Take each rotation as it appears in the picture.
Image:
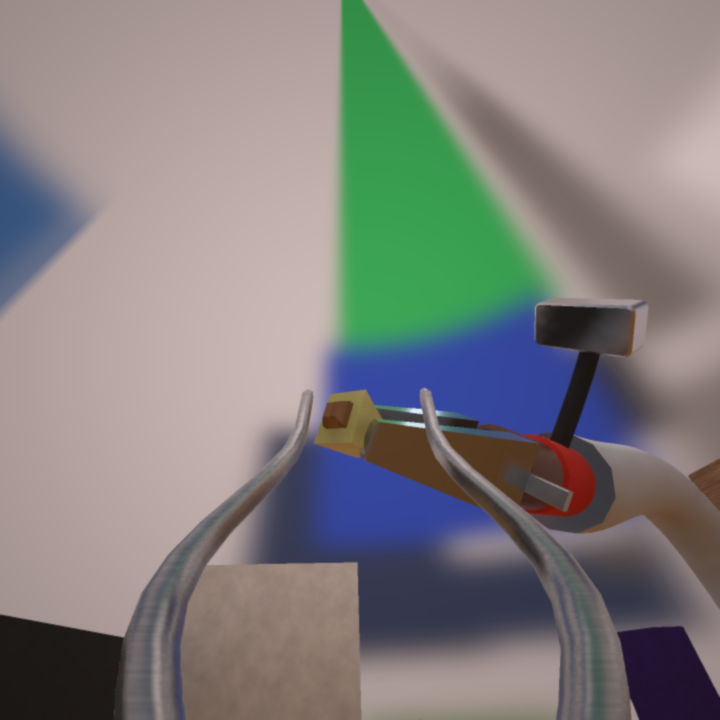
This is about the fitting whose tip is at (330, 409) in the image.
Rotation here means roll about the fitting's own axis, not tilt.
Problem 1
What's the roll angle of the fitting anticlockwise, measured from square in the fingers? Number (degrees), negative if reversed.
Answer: 27
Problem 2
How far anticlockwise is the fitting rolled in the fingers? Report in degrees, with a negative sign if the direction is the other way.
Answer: 27
